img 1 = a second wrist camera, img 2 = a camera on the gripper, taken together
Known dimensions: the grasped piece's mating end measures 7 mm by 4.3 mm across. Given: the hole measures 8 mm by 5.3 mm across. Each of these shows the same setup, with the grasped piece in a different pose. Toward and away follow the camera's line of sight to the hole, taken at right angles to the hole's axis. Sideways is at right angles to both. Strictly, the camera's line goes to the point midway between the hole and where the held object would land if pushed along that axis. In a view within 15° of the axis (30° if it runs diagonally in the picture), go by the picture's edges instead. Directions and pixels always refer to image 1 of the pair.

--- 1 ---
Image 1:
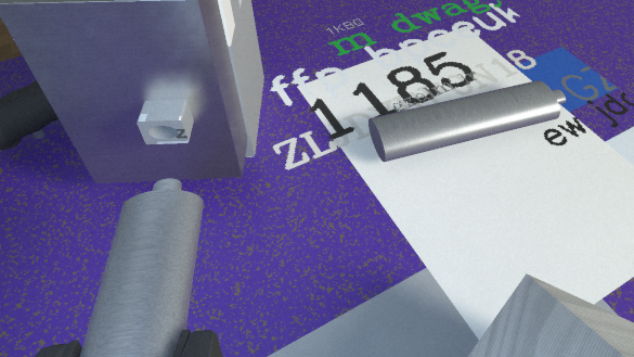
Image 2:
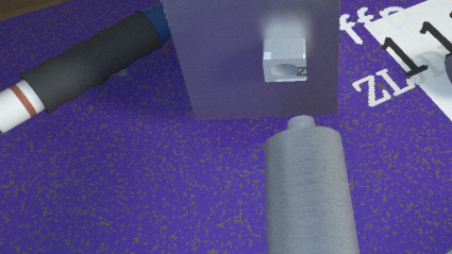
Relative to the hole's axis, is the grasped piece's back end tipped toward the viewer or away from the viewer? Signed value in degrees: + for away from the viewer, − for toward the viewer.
-3

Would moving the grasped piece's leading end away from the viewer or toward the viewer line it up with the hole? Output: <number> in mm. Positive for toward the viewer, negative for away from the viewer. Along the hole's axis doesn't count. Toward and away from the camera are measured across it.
0

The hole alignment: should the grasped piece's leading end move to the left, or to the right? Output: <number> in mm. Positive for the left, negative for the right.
+5

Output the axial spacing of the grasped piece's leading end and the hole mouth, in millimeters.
16

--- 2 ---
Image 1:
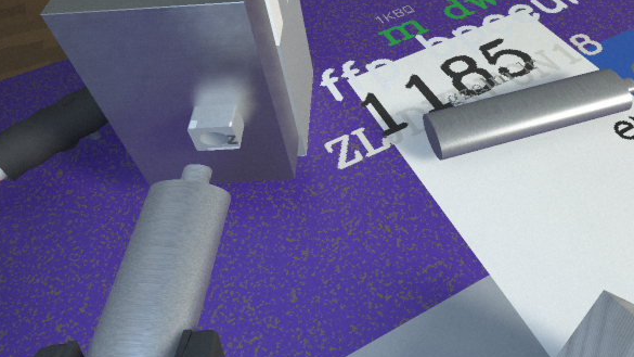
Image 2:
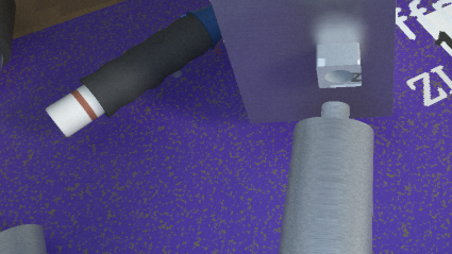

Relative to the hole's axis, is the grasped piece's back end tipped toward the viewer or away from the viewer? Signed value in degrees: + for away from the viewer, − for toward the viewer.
+5

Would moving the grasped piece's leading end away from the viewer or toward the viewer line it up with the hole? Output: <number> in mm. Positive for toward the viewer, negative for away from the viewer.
-2

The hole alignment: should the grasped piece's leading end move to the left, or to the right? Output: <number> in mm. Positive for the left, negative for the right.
-2

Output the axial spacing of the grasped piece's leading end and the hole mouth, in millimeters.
12

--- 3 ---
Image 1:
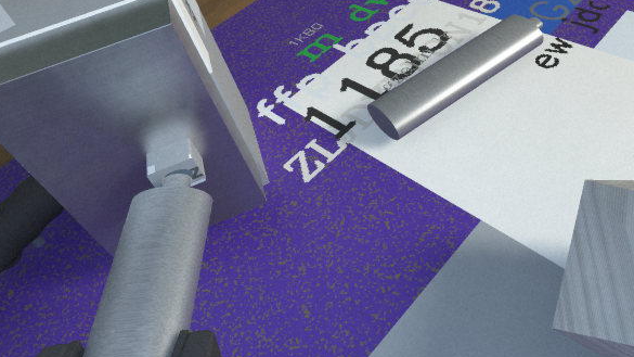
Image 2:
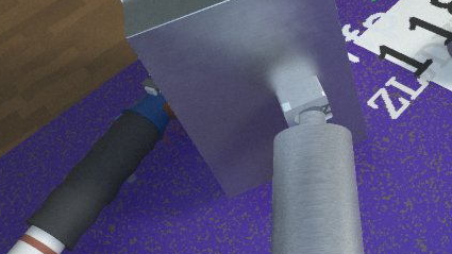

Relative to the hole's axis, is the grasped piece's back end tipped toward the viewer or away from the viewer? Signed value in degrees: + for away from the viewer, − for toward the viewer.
+8

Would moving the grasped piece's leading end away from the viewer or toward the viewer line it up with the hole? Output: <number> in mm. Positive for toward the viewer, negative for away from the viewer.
-1

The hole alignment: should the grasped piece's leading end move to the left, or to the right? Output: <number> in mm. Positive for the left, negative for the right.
0

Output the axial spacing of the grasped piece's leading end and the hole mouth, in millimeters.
2
